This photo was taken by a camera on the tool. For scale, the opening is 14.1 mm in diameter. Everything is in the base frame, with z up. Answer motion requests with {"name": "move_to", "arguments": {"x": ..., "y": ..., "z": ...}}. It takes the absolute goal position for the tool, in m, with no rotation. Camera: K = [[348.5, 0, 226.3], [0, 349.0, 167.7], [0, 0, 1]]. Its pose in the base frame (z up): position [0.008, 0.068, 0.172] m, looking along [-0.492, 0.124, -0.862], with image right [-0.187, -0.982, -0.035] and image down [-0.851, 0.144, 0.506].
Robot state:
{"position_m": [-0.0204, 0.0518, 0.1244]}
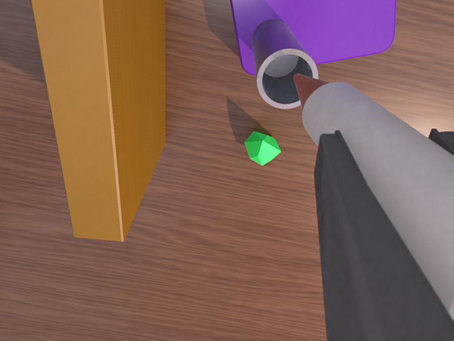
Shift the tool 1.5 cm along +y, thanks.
{"name": "move_to", "arguments": {"x": -0.0204, "y": 0.0668, "z": 0.1244}}
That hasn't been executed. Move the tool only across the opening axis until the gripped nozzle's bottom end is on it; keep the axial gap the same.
{"name": "move_to", "arguments": {"x": -0.0215, "y": 0.0542, "z": 0.1244}}
